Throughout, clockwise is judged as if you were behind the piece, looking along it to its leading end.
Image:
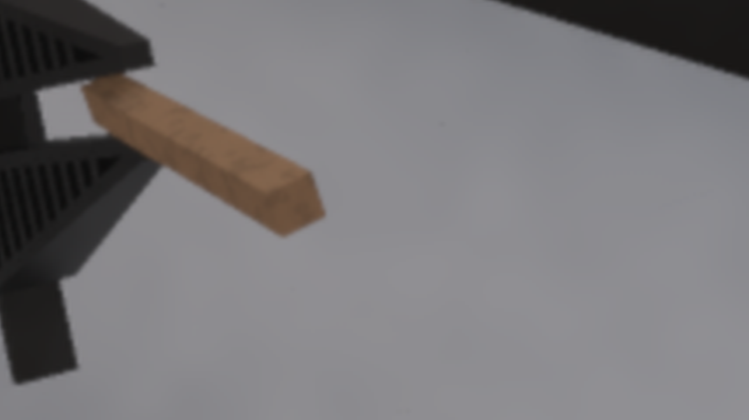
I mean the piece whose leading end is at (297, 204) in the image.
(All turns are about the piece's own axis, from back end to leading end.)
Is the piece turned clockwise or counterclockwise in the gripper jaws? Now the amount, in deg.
Clockwise, 14 degrees
